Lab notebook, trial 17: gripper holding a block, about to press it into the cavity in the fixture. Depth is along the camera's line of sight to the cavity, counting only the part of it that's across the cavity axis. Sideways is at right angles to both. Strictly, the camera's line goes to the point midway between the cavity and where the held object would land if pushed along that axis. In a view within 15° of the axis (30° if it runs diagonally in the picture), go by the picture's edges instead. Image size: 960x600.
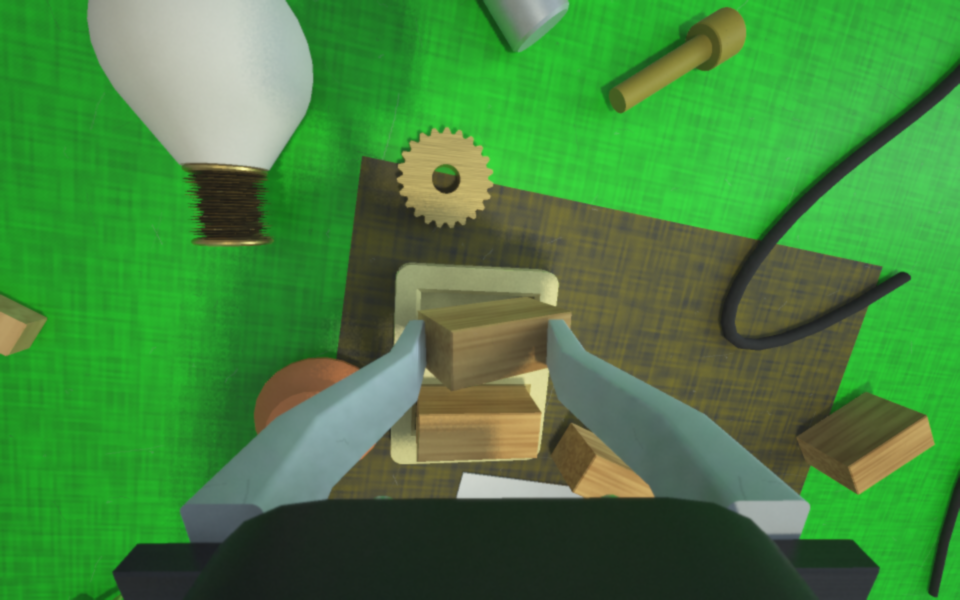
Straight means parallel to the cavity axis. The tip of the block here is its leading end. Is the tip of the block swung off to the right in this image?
No.
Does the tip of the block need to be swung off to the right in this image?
Yes.
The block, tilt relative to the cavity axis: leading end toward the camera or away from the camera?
Toward
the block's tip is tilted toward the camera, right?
yes
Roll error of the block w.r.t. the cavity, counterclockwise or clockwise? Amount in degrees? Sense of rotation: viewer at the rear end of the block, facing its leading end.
Counterclockwise, 4.3 deg
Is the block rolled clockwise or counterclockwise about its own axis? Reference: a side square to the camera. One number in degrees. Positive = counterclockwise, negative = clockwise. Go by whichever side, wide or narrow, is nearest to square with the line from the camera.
+32.3
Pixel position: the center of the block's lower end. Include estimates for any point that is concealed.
x=475, y=327
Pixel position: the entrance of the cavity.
x=478, y=319
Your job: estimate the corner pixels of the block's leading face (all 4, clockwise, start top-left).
x=418, y=311, x=524, y=297, x=523, y=340, x=420, y=360
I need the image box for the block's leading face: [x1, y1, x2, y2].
[418, 297, 524, 360]
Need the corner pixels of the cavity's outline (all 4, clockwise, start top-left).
x=421, y=293, x=535, y=297, x=531, y=343, x=419, y=341
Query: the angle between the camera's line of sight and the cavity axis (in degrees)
17.4 deg
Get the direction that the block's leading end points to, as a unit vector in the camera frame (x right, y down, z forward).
[-0.49, -0.20, 0.85]
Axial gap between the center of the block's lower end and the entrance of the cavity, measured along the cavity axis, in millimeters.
12.3 mm
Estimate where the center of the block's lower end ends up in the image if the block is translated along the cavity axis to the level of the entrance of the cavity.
x=471, y=320
